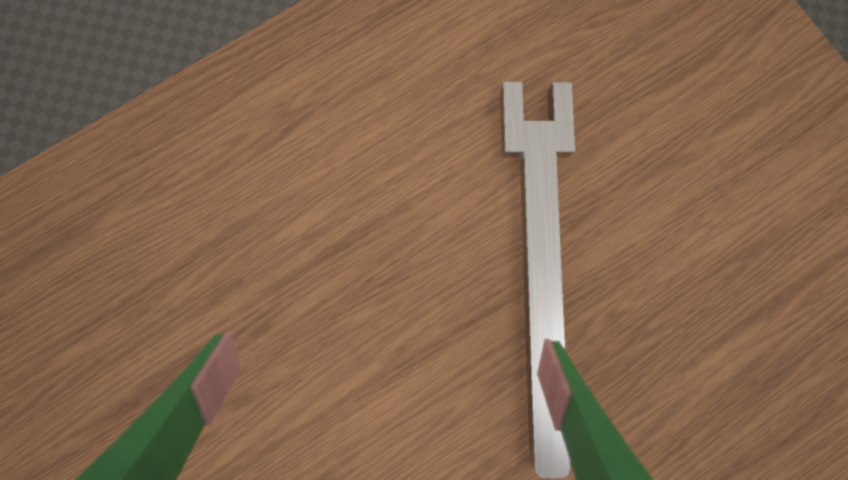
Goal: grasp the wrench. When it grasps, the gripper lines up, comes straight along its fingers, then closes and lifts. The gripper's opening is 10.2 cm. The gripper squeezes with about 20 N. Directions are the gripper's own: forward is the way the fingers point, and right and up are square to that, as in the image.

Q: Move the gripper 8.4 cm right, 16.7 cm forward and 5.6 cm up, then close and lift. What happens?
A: The fingers miss it, and close on air.

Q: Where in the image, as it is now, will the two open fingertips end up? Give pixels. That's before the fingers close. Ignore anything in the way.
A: (459, 99) and (617, 103)

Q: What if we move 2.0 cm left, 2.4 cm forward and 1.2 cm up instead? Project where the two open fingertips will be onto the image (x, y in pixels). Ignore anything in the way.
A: (202, 278) and (476, 284)

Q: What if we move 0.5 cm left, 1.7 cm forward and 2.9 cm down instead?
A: (256, 372) and (505, 377)
